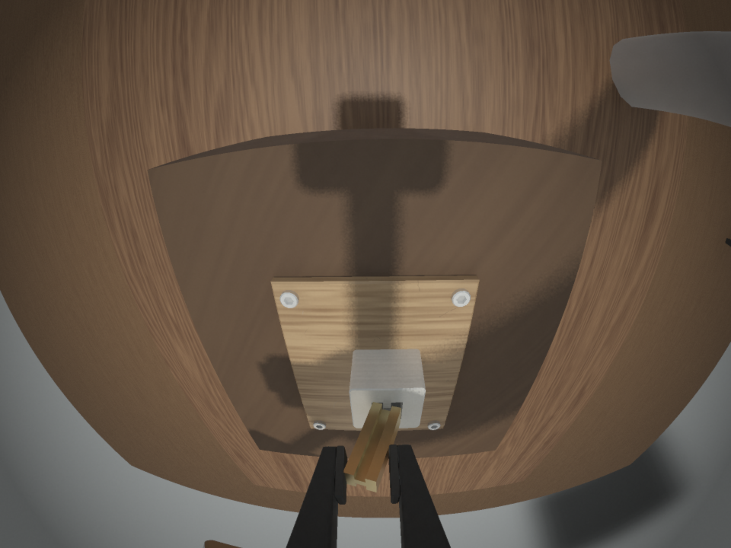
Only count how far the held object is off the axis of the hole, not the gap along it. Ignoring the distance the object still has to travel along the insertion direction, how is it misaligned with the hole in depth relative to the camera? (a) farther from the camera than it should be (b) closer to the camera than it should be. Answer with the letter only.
b
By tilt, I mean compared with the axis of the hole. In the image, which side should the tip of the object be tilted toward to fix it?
Left
